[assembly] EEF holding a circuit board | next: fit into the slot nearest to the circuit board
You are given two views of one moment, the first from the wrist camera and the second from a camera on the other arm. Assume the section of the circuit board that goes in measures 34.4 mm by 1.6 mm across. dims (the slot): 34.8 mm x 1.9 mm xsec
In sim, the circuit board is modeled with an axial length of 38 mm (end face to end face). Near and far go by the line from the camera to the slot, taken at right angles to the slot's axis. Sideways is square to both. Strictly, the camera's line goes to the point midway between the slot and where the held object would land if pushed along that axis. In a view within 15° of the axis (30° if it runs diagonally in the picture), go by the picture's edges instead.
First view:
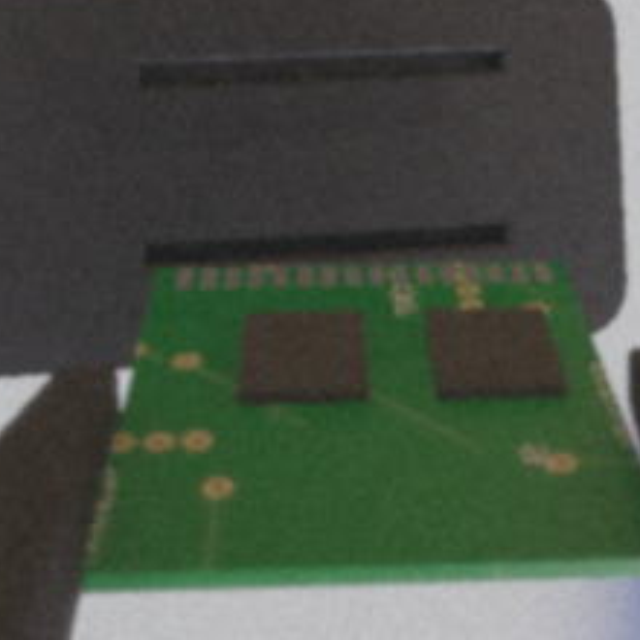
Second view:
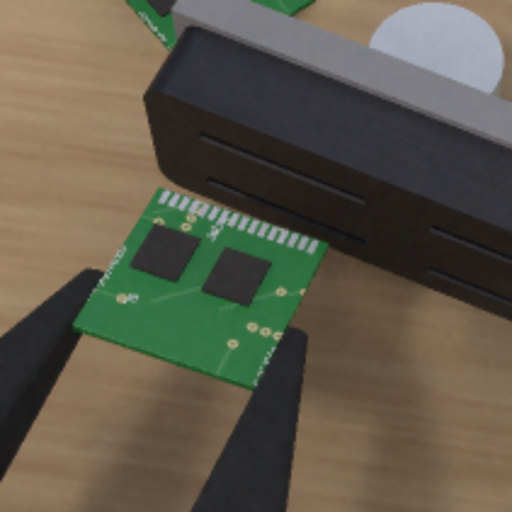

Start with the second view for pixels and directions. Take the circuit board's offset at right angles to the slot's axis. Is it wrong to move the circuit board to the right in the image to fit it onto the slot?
No

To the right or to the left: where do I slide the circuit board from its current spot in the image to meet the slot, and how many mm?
To the right, 1.6 mm

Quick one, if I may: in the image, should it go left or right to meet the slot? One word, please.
right

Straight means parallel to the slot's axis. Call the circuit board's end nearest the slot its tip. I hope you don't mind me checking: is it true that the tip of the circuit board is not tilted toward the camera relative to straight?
Yes
